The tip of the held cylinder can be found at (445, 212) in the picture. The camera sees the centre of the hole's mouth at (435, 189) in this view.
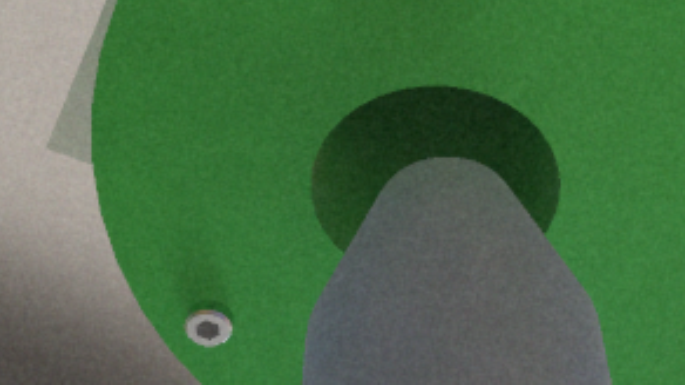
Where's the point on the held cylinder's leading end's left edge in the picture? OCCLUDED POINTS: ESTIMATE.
(376, 214)

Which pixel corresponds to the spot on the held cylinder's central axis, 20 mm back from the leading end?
(454, 359)

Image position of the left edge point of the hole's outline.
(310, 192)

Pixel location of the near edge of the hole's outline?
(431, 85)

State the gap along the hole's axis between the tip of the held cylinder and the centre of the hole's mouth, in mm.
6.2 mm

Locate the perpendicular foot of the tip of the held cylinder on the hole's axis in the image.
(436, 227)

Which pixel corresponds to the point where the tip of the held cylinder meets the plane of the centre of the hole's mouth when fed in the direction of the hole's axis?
(444, 174)

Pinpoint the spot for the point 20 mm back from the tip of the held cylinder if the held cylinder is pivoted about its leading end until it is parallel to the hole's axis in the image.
(451, 356)

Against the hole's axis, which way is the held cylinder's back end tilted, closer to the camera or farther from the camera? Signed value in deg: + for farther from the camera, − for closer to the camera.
1

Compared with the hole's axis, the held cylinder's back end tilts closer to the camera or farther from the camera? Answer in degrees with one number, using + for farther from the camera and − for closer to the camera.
1

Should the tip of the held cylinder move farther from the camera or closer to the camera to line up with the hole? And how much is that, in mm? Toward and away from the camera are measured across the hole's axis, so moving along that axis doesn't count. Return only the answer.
Farther, 2.2 mm

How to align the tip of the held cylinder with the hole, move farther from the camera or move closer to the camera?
Farther

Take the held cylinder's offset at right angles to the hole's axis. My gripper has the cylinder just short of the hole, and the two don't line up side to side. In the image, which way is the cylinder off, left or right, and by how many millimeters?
Right, 1.2 mm

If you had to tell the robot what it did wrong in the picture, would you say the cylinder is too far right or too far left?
I'd say it's too far right.
